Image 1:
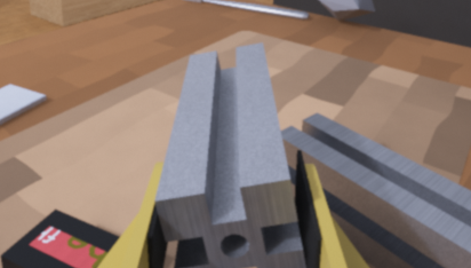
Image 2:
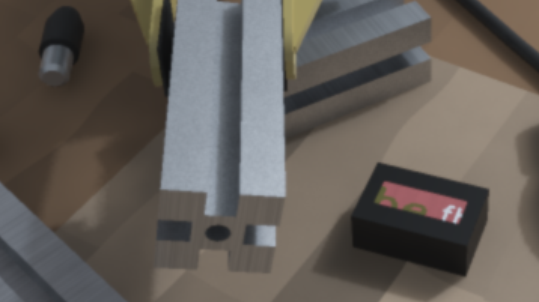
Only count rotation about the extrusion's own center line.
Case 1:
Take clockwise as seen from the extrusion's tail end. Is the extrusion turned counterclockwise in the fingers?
yes

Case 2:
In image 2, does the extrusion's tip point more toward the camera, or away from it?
toward
